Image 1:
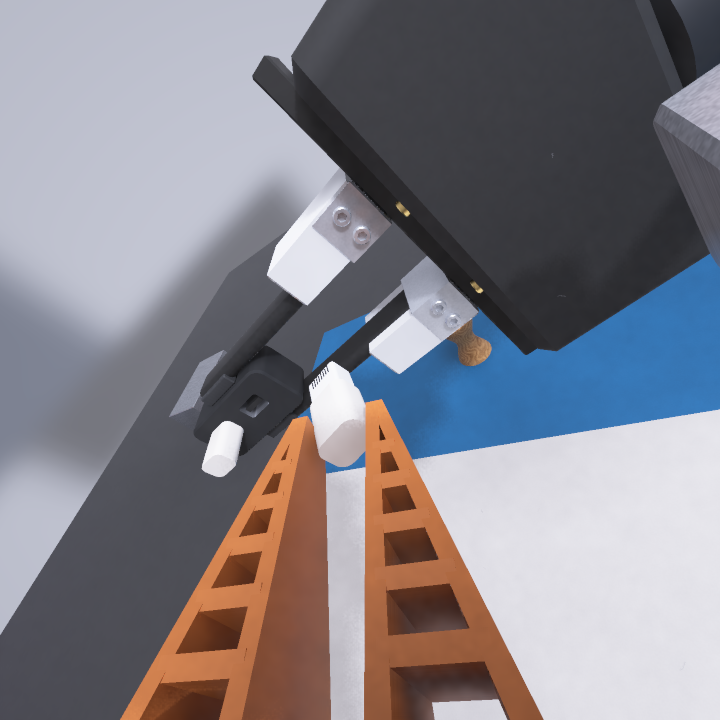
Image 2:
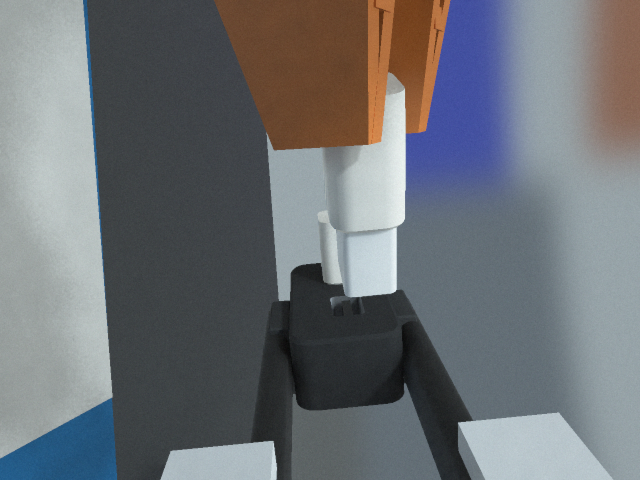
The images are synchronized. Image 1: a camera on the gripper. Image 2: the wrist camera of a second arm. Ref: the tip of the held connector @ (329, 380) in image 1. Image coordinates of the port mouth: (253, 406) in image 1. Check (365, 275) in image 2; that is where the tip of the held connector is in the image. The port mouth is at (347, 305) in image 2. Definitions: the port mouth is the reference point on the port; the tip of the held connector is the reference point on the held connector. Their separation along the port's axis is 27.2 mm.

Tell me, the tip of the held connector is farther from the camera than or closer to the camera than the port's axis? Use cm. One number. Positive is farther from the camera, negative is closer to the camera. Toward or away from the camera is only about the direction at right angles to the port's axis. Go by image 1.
-4.05
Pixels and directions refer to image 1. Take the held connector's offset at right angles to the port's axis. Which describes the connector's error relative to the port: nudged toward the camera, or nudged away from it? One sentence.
It's nudged toward the camera.
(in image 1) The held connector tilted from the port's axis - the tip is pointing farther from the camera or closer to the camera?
farther
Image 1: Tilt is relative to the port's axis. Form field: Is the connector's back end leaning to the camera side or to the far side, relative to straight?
The back end leans 10° to the camera side.
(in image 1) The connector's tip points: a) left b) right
a
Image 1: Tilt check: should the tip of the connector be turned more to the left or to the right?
right
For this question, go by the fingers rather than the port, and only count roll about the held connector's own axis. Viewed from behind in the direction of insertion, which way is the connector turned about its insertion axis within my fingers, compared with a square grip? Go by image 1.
Anticlockwise
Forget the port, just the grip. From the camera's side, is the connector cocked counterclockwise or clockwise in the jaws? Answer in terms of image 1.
counterclockwise
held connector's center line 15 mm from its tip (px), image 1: (337, 408)
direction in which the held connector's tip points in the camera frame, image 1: [-0.19, -0.47, 0.86]
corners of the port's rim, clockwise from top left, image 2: (330, 297), (359, 294), (365, 313), (333, 316)
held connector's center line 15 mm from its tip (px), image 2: (362, 186)
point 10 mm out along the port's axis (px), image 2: (344, 268)
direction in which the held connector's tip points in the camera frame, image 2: [0.07, 0.87, 0.49]
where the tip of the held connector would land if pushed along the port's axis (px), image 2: (374, 422)
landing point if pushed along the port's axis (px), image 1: (327, 332)
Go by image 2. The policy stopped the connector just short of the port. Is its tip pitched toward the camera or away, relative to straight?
Its tip is pitched away from the camera.
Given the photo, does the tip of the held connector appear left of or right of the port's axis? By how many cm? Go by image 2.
0.40 cm right
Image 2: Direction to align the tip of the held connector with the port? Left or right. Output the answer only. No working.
left
